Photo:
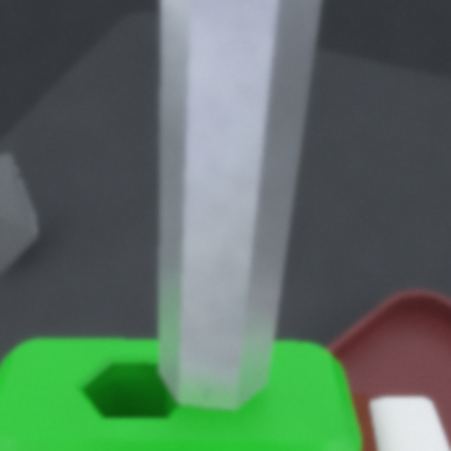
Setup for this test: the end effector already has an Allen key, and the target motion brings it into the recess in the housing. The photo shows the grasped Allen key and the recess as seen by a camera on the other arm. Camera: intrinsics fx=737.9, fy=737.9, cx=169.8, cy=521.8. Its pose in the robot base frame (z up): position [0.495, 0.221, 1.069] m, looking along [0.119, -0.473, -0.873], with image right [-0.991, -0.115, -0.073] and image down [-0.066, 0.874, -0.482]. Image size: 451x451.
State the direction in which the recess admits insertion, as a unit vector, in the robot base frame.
[0.04, 0.29, -0.96]
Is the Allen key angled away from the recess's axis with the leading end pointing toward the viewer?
no
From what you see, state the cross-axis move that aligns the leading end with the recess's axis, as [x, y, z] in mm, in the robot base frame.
[6.0, 0.7, 0.5]
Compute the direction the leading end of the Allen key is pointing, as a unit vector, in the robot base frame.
[0.06, 0.25, -0.97]
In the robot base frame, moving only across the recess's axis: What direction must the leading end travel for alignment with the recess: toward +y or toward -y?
+y
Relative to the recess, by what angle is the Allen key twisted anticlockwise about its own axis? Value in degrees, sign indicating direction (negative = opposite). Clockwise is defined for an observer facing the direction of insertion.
-8.2
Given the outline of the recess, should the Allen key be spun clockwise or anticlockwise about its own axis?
anticlockwise
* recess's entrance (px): (137, 385)
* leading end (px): (212, 383)
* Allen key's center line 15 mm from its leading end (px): (225, 195)
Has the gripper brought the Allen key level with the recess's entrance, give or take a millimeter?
yes
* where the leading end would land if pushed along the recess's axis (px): (212, 386)
